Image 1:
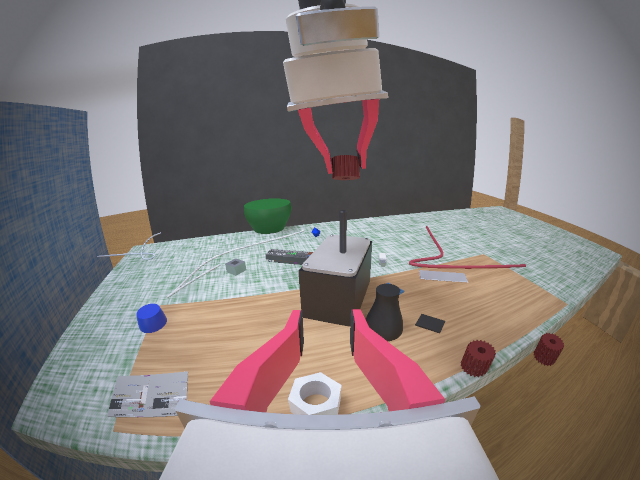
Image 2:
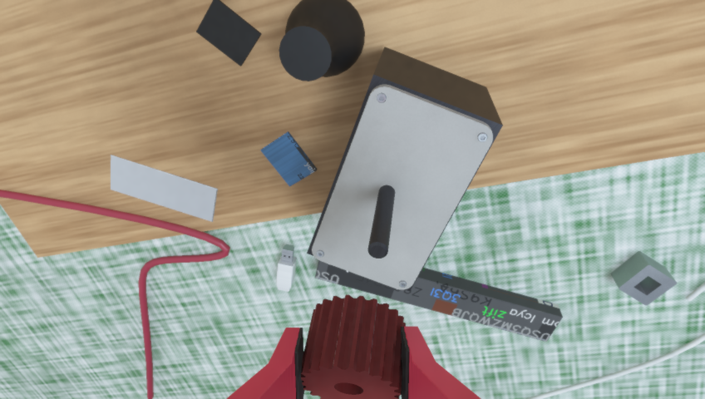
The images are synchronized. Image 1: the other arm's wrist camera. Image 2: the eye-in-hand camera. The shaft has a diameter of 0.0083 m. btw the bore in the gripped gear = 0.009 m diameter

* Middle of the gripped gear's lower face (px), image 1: (345, 178)
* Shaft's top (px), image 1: (343, 210)
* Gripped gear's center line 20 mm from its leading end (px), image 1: (345, 160)
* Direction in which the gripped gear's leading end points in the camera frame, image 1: [0.01, 1.00, 0.06]
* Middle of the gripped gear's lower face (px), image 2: (358, 320)
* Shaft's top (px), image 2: (377, 251)
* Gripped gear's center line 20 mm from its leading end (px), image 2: (350, 379)
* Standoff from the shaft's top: 37.4 mm
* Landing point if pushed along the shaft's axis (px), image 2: (370, 254)
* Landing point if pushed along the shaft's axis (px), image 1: (345, 210)

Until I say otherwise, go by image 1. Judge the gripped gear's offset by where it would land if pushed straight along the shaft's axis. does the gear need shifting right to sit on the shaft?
no

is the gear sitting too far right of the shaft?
yes

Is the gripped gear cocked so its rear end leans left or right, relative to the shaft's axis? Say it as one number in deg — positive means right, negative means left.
-1

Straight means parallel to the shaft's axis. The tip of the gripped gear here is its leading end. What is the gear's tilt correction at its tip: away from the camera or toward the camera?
The tip needs 17° away from the camera.

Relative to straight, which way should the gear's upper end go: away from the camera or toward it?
Its upper end should go toward the camera.

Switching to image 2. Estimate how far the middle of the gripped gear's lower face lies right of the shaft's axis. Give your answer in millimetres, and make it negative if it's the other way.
-2.7
